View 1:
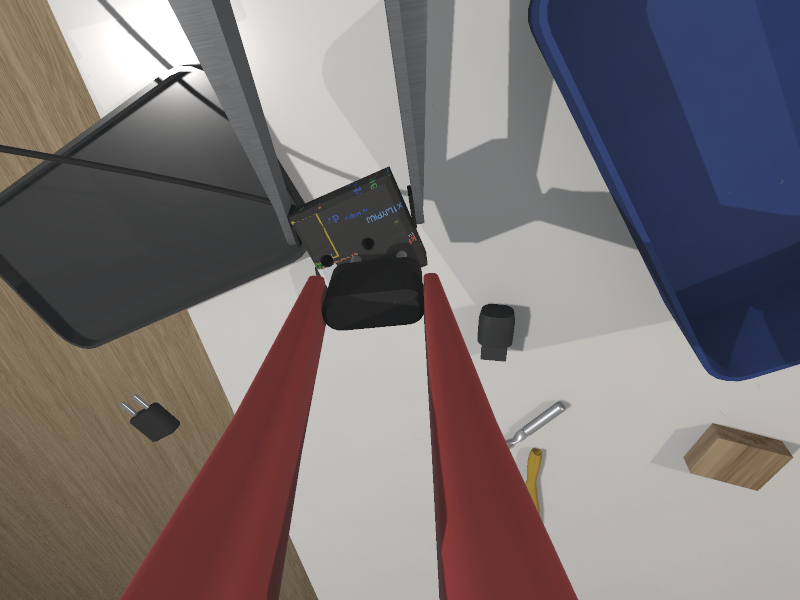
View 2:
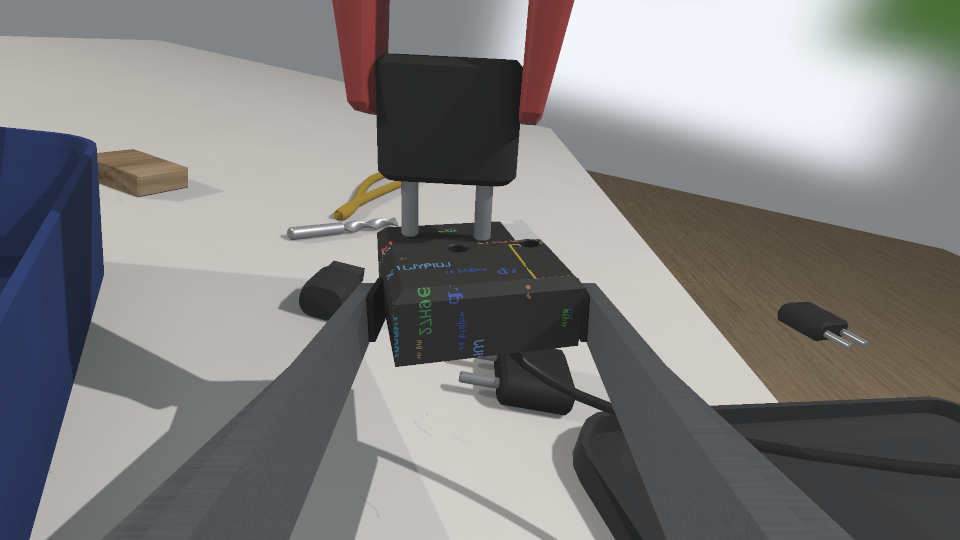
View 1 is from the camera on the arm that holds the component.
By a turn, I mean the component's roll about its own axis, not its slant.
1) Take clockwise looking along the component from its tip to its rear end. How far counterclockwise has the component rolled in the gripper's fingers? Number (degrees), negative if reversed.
-5

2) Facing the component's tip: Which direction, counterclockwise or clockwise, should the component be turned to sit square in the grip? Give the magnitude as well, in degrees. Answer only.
counterclockwise, 5°

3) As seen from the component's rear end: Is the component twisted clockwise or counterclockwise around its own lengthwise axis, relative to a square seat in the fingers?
counterclockwise

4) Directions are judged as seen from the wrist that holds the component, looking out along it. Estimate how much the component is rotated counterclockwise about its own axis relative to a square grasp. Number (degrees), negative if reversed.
5
